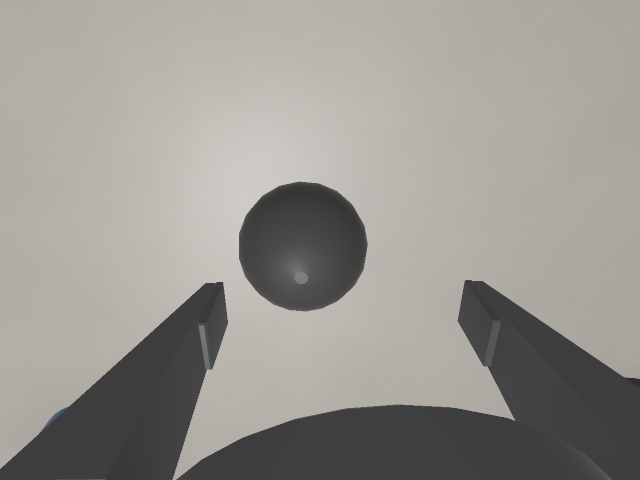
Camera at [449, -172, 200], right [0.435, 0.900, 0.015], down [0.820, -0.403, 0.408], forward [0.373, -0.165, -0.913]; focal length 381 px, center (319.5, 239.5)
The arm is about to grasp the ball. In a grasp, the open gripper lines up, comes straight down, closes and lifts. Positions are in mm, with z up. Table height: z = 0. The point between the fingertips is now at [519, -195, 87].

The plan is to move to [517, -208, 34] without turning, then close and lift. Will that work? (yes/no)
yes

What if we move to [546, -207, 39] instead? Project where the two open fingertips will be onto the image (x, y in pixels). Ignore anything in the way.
[255, 297] and [420, 295]

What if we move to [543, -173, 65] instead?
[314, 294] and [510, 293]
